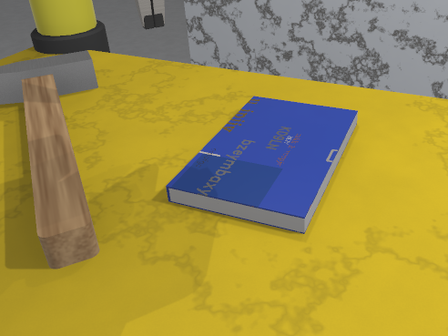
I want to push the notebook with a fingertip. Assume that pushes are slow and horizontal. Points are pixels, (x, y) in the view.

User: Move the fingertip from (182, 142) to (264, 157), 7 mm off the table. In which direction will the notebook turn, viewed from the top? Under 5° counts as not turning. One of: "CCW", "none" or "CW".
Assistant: CCW
